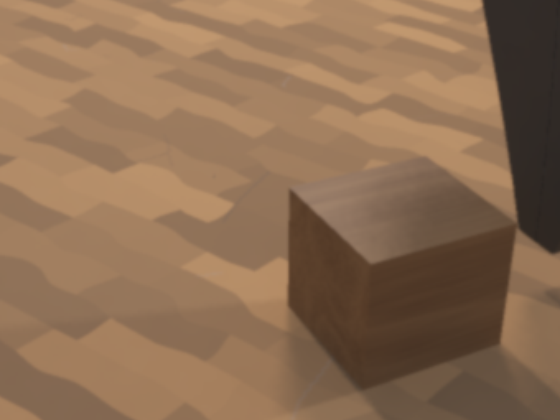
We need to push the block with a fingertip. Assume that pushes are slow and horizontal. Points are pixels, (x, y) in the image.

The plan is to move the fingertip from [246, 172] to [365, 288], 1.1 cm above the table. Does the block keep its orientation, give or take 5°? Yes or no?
No
